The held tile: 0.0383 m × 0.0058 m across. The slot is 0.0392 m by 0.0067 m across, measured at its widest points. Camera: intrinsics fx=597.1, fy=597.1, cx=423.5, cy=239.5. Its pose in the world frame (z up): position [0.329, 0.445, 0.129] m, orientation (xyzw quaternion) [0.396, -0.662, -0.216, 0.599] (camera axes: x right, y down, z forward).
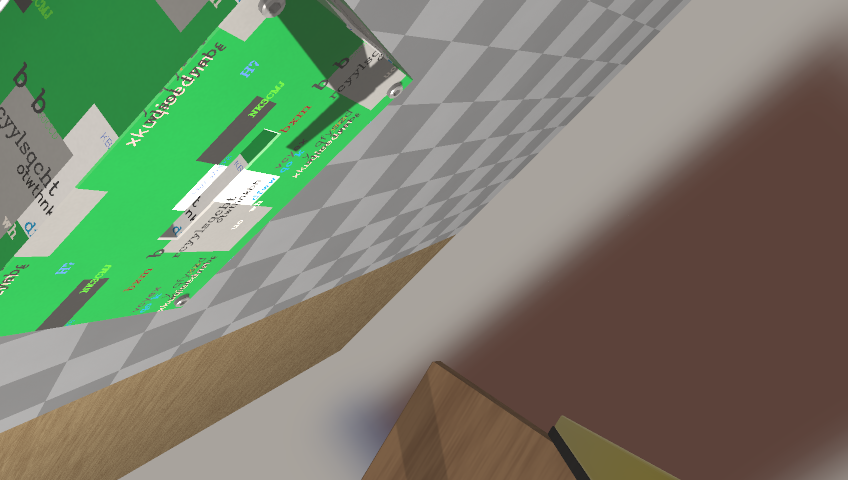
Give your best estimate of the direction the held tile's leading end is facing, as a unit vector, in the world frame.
[-0.20, 0.28, -0.94]
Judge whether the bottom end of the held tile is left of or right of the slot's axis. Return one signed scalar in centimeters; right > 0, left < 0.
-0.3
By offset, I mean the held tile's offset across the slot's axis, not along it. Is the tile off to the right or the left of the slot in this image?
The left
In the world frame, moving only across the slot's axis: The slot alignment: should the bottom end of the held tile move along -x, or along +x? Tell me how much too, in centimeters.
0.5 cm -x
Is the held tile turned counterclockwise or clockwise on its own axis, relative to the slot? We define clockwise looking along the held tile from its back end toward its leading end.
Clockwise
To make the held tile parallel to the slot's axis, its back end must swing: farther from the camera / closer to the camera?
Farther
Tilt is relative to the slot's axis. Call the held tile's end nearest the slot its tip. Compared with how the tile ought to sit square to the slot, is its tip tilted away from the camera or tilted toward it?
Away from the camera
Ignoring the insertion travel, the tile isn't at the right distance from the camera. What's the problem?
It's too close to the camera.
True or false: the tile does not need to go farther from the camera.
False
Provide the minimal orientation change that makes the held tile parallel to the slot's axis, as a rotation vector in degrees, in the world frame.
[-17, -12, 0]
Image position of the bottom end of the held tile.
[389, 436]
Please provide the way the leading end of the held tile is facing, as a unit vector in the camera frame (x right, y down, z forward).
[-0.81, -0.49, 0.32]
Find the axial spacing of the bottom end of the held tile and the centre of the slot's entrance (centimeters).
7.3
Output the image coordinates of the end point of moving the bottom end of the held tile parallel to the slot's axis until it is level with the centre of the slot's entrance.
[203, 185]
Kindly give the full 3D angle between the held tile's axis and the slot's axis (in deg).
20
